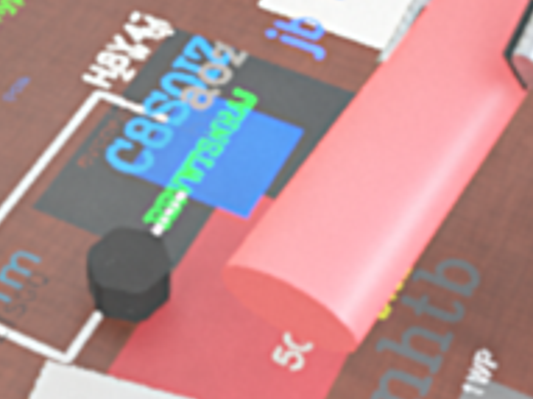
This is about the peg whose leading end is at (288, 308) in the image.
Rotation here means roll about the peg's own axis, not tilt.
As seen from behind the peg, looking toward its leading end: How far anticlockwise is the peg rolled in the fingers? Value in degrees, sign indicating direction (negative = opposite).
32
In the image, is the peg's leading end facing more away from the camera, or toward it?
Toward
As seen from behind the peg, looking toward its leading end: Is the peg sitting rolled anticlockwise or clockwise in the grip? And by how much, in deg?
32° anticlockwise
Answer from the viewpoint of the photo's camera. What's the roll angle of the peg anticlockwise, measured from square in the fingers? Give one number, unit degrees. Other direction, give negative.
-32
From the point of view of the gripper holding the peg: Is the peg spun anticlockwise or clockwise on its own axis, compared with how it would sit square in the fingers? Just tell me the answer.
Anticlockwise
